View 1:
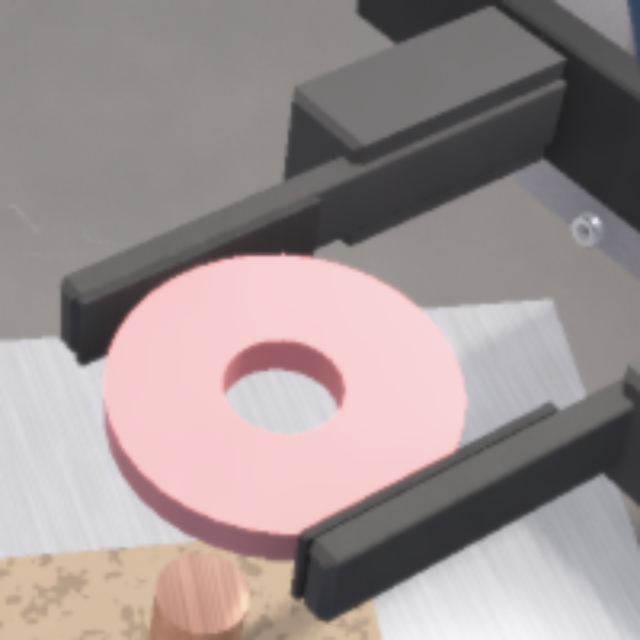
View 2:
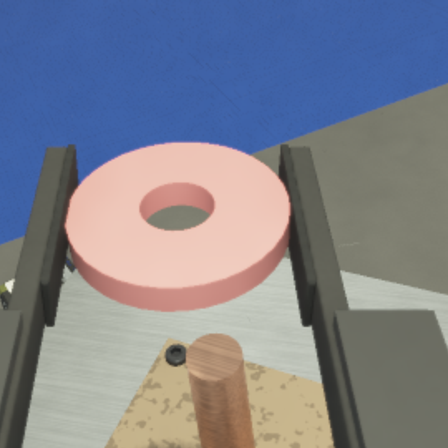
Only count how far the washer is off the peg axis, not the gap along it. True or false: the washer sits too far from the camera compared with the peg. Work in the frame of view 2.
False

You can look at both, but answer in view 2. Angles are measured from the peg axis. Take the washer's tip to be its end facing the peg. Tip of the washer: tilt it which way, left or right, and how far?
4° to the right

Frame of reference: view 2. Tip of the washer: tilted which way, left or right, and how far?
4° to the left

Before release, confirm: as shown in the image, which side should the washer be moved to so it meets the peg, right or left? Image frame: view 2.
Right
